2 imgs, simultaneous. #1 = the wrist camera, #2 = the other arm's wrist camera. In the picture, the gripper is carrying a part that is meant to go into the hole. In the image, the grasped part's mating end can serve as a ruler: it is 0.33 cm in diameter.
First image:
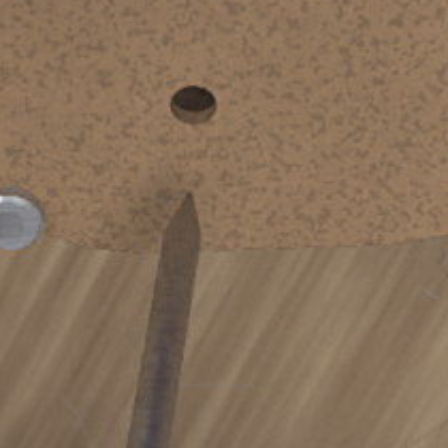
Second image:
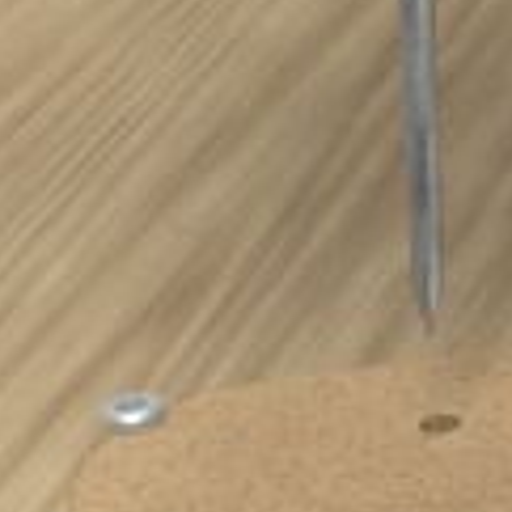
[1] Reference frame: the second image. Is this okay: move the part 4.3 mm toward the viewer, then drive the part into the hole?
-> Not yet. Tilt the part's back end 5° to the left and 11° toward the viewer, pivoting on its tip. Then make that move, and guide it straight in.

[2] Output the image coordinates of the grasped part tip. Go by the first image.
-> (189, 193)

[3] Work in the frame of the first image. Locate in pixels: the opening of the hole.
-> (193, 105)

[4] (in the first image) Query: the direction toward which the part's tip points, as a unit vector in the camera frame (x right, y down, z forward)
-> [0.08, -0.65, 0.75]

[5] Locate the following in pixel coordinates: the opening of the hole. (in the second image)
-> (440, 423)

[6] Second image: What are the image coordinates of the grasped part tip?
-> (430, 334)

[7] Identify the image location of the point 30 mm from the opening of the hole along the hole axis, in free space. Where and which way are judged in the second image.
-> (399, 121)

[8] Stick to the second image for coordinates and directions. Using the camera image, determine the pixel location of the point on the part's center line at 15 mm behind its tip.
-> (423, 178)

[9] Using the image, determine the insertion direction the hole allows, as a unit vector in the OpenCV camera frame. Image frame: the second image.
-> [0.11, 0.94, 0.31]

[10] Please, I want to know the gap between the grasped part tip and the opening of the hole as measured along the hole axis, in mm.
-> 7.3 mm

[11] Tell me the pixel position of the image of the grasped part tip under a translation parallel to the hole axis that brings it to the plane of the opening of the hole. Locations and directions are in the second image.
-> (439, 405)

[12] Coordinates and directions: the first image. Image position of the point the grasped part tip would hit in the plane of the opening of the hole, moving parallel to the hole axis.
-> (192, 144)
